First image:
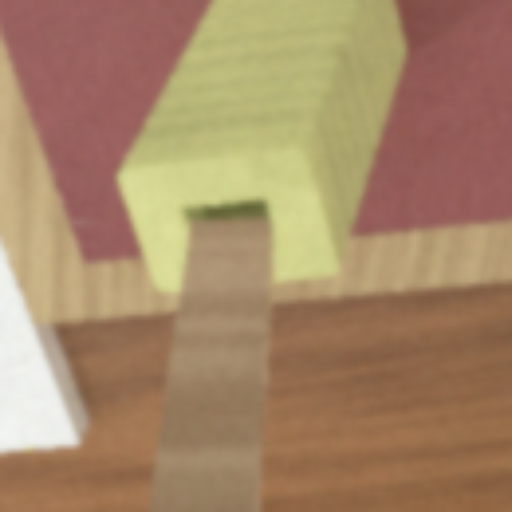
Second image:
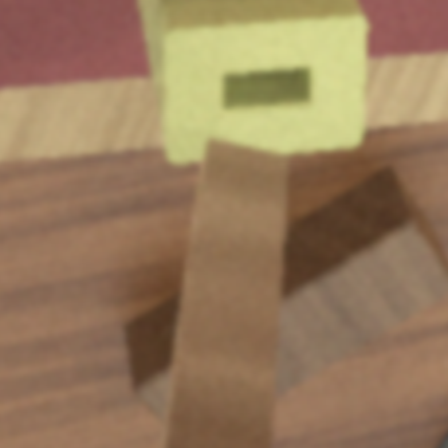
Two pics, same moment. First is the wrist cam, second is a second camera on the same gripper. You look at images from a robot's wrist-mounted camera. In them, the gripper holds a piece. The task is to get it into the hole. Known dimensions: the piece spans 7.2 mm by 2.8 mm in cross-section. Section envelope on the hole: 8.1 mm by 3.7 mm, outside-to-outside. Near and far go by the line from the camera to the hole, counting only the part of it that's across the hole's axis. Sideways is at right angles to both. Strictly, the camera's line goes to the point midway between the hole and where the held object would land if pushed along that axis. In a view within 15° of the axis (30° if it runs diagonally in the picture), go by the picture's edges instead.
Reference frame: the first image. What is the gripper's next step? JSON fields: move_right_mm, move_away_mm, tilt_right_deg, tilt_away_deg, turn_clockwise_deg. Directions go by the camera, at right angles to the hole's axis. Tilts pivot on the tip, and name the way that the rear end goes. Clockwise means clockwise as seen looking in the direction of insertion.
{"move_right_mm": -0.7, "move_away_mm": 4.0, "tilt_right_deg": -9, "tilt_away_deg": 7, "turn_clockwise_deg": -13}
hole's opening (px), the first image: x=228, y=222
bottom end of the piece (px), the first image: x=232, y=233
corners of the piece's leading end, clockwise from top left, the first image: x=190, y=220, x=274, y=219, x=274, y=247, x=191, y=248
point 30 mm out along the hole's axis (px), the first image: x=128, y=457
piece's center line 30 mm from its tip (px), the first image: x=208, y=472
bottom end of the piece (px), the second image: x=244, y=159
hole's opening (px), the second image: x=266, y=90
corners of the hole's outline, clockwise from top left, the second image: x=222, y=75, x=311, y=68, x=310, y=104, x=222, y=112
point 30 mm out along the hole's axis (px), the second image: x=329, y=300
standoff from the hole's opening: 6.2 mm
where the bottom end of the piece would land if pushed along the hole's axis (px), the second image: x=235, y=120
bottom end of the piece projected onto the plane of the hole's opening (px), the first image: x=249, y=192
